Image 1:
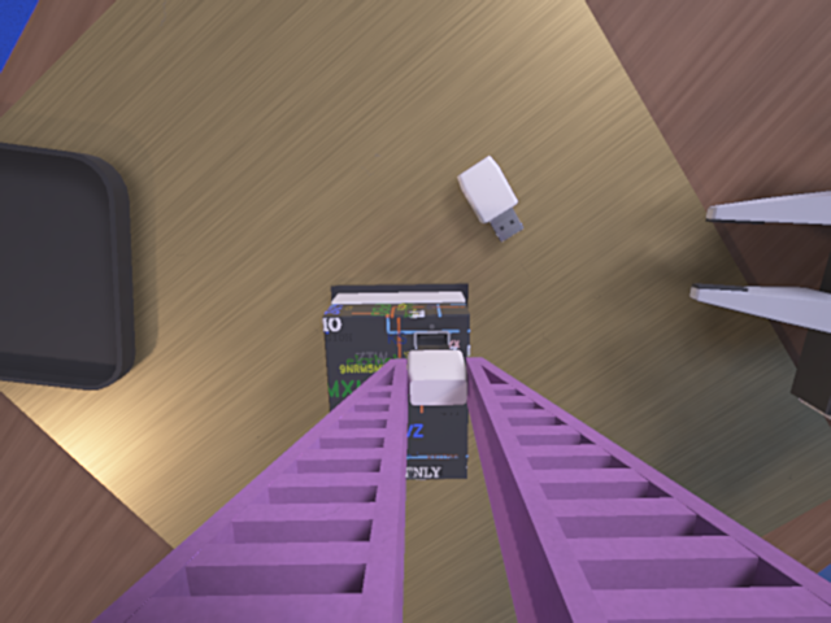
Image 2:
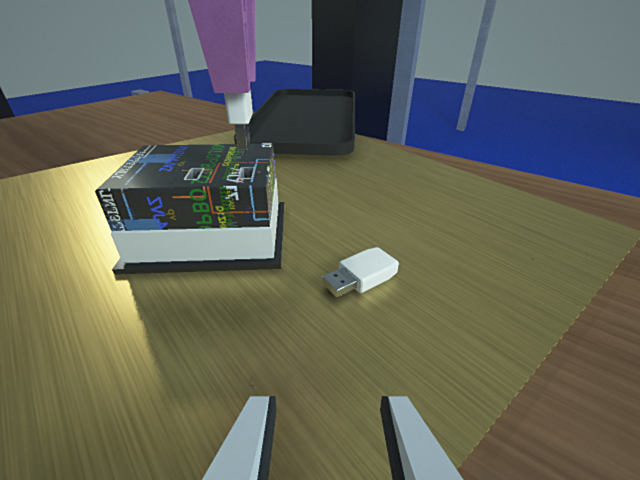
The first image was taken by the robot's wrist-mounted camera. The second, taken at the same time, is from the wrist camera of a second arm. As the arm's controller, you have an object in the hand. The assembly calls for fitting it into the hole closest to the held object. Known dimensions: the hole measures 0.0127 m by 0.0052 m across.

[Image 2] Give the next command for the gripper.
It's lined up and straight, so push it straight in.
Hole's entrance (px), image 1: (432, 339)
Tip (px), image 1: (433, 350)
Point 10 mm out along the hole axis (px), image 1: (433, 347)
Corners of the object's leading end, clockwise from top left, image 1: (417, 345), (449, 344), (449, 356), (417, 356)
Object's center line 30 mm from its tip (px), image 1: (437, 383)
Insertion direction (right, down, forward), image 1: [0.00, -0.25, 0.97]
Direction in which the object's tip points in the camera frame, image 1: [0.00, -0.24, 0.97]
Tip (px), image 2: (244, 145)
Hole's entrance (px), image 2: (247, 172)
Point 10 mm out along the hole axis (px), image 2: (244, 152)
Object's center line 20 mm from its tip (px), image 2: (238, 99)
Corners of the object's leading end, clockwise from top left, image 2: (240, 141), (250, 141), (247, 150), (237, 150)
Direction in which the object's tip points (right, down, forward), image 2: [-0.01, 0.82, 0.57]
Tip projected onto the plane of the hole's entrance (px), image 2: (247, 172)
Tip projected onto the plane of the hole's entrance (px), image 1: (431, 339)
